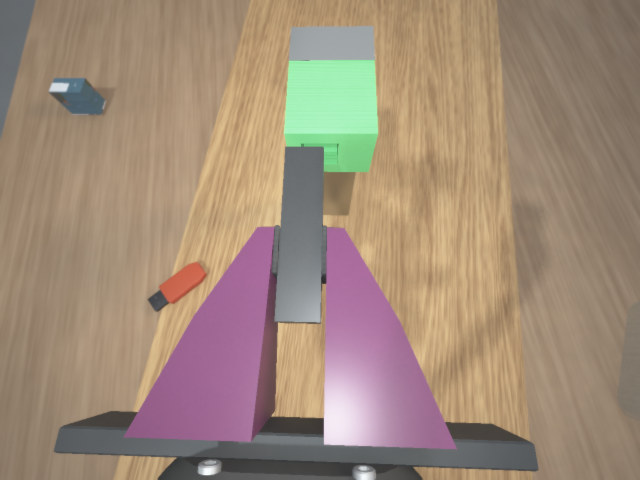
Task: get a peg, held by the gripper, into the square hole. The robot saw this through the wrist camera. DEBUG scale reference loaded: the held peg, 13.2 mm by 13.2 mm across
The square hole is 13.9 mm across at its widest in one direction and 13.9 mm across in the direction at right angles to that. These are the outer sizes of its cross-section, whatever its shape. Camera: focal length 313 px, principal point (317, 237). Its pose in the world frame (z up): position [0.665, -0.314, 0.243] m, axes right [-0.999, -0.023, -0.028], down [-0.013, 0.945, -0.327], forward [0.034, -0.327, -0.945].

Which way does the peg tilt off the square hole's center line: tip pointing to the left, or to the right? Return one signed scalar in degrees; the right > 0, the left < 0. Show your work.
Tip at (305, 156)
50 mm back along its center line: (300, 296)
If it were straight, that would be at (300, 296)
The difference has a component of 0.2 px to the right
At about 3.21 px/mm, that's 0.2 / 3.21 = 0.1 mm
Its back end leans asin(0.1 / 50) = 0° that way
Answer: 0
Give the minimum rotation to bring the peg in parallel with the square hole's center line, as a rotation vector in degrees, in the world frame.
[2, 0, 0]
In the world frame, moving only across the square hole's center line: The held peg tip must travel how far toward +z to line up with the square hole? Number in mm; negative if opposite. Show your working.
Move to the right ≈ 5.3 mm, along [-1.00, 0.00, -0.06]
Move away from the viewer ≈ 7.0 mm, along [0.06, 0.00, -1.00]
z: 5.3 × -0.06 + 7.0 × -1.0 = -7.3 mm
Answer: -7.3
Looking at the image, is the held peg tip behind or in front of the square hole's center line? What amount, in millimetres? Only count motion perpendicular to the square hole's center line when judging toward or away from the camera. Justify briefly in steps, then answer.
Tip at (305, 156), square hole at (319, 154)
Gap along the axis ≈ 5.9 mm
Pushed straight in, it lands at (306, 143)
Its miss has a component of 10.9 px toward the viewer
Scale that way ≈ 1.57 px/mm
Offset = 10.9 / 1.57 = 6.9 mm
Answer: In front, 6.9 mm
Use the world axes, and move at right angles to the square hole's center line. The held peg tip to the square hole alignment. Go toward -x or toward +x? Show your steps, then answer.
Move to the right ≈ 5.3 mm, along [-1.00, 0.00, -0.06]
Move away from the viewer ≈ 7.0 mm, along [0.06, 0.00, -1.00]
x: 5.3 × -1.0 + 7.0 × 0.06 = -4.9 mm
Answer: -x
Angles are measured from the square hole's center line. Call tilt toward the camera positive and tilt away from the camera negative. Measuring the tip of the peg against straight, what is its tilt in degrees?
+2°
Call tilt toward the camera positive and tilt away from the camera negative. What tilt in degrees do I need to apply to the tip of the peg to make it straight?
-2°
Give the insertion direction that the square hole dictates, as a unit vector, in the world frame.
[0.00, -1.00, 0.00]
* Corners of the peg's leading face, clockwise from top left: (285, 146), (323, 146), (324, 166), (289, 166)
